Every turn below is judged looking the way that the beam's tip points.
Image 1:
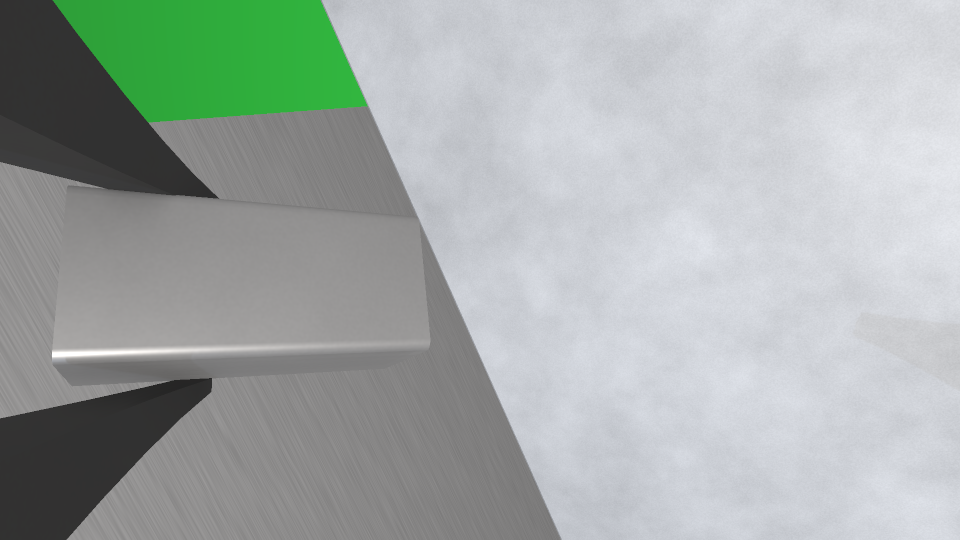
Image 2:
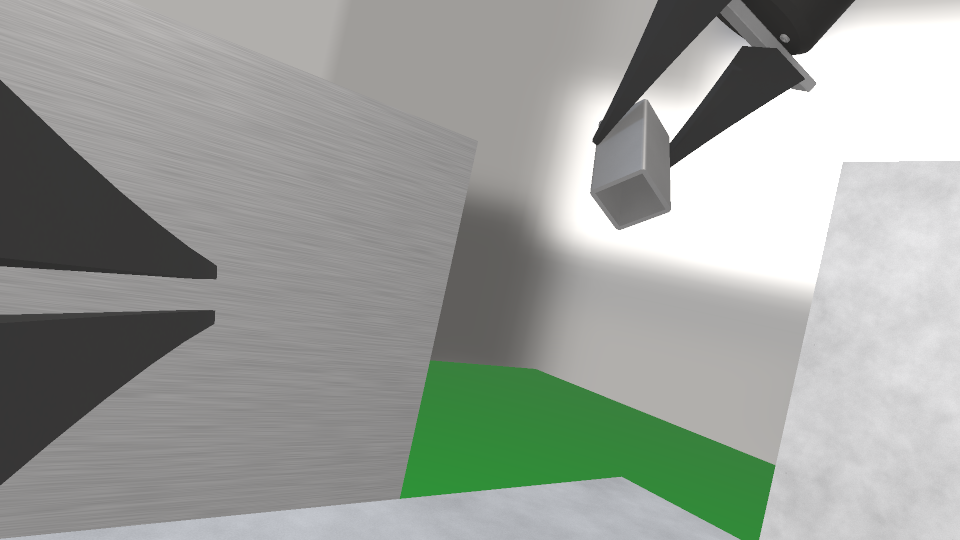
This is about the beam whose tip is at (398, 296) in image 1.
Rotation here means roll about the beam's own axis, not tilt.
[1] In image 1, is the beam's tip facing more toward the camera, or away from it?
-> away
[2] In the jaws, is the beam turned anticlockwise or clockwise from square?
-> anticlockwise
